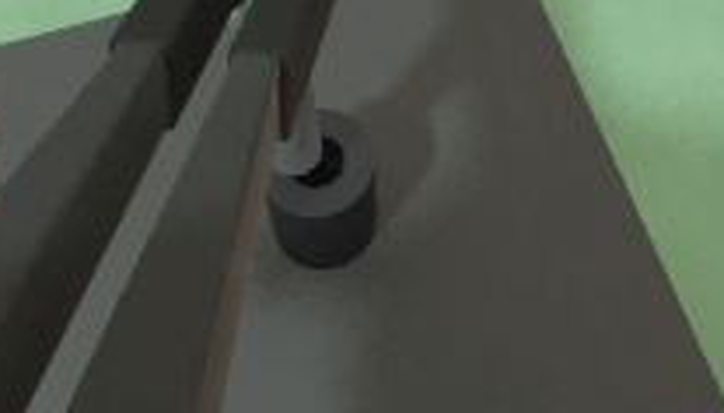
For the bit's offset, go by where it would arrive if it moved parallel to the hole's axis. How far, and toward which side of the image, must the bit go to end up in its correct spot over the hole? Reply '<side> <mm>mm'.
right 4mm

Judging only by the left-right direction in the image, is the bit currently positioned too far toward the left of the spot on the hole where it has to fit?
Yes
